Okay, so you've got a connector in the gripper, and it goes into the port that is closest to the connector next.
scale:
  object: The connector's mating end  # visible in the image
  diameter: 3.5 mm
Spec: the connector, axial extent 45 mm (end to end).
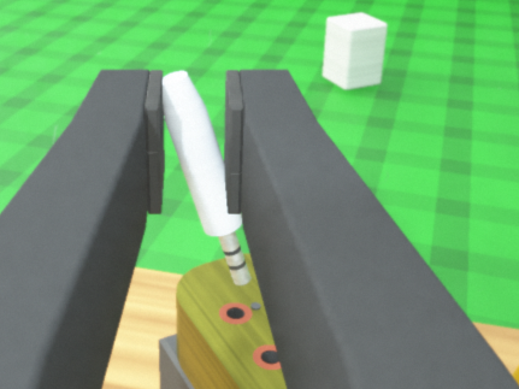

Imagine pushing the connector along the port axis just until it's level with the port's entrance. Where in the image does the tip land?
(241, 314)

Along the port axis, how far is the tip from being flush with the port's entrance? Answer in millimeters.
8.2 mm

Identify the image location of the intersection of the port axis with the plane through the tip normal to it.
(236, 280)

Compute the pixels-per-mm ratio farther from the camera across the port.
3.1

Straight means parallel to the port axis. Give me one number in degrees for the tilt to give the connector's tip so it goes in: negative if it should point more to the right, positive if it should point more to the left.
+17°

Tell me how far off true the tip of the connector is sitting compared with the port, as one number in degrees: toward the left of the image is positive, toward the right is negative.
-17°

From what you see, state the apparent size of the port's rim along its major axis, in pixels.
19 px

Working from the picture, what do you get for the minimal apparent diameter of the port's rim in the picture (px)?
12 px

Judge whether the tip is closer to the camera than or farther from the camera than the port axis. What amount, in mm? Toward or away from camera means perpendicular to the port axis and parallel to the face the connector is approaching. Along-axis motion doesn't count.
closer, 0.2 mm

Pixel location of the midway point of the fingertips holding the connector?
(194, 120)

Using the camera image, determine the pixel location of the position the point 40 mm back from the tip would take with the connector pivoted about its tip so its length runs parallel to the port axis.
(249, 96)

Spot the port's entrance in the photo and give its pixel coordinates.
(235, 313)

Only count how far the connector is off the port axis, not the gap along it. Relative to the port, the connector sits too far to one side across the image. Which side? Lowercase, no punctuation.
right

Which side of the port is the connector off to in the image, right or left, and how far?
Right, 1.3 mm

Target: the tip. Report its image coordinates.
(243, 281)
